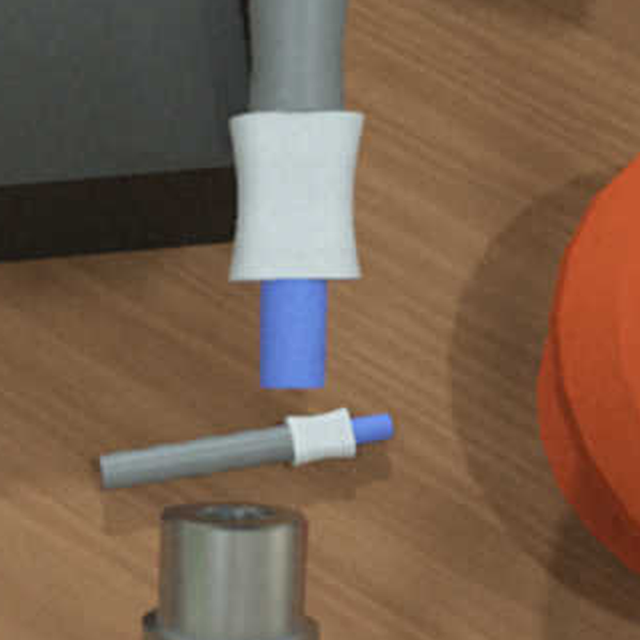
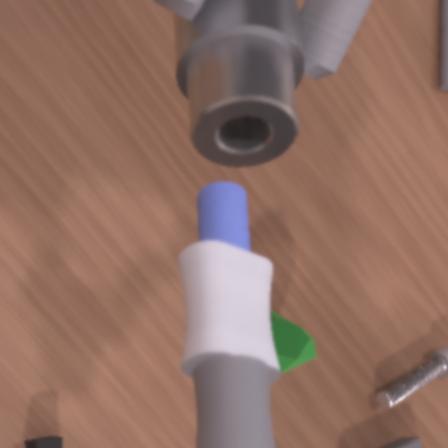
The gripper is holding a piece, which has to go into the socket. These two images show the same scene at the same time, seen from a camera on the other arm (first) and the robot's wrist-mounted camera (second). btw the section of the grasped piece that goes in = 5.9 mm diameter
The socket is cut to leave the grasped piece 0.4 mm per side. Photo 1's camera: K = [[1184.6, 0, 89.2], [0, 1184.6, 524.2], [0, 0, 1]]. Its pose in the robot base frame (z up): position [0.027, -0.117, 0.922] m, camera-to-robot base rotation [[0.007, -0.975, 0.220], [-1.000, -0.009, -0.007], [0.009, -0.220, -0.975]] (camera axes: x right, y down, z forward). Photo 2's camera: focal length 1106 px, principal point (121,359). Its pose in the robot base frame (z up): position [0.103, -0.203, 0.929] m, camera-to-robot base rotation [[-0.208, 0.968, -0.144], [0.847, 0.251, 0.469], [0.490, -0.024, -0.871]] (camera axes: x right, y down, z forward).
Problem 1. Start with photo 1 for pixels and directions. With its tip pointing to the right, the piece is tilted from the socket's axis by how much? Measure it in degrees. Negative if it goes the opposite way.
1

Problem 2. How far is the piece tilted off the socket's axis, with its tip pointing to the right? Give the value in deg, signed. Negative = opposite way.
1

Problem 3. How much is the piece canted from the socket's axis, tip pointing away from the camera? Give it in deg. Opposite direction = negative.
-1

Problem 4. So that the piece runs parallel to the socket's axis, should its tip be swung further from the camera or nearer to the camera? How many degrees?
Further, 1°

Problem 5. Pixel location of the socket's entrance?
(233,513)

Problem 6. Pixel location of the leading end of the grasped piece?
(292,387)

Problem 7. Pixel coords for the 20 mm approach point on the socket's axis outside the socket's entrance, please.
(240,294)

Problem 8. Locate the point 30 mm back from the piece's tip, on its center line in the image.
(297,39)

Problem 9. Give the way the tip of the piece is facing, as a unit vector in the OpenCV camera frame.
[0.01, 0.99, 0.16]

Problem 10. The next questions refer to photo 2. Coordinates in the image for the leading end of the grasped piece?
(221,195)

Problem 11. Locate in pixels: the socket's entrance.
(244,135)

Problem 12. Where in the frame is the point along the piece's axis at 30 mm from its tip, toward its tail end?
(234,428)

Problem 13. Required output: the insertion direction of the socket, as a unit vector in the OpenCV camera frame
[0.00, -0.88, 0.48]

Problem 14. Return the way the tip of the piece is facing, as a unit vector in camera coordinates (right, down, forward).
[0.00, -0.90, 0.45]

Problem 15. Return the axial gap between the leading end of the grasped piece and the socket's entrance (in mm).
11.8 mm

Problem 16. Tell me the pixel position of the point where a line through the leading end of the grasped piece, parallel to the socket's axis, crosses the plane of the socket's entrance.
(217,118)

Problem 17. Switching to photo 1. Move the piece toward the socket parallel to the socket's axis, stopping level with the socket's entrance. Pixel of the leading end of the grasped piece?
(286,514)

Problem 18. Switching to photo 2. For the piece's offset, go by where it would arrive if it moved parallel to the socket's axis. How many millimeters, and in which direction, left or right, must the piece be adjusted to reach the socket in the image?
3.3 mm, right

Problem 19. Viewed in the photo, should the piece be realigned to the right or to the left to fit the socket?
Right
